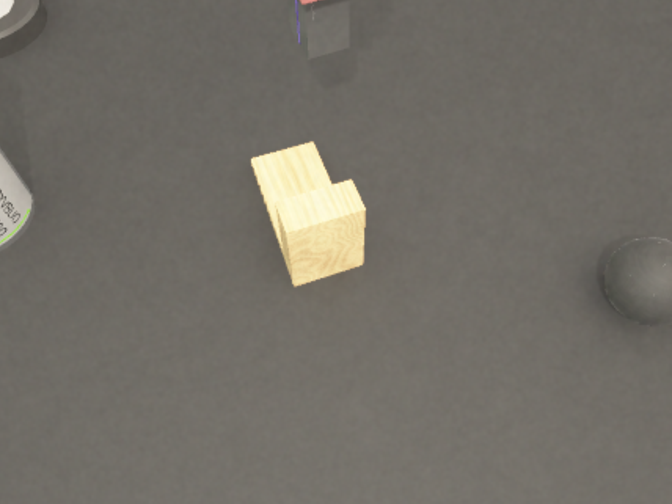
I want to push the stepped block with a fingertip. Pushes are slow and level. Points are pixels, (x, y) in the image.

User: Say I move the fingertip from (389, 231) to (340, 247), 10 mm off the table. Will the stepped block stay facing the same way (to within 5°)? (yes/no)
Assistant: no

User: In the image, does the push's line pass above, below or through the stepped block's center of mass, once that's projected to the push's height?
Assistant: Below it

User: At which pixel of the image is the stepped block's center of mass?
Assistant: (312, 219)

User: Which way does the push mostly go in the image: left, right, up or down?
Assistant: left
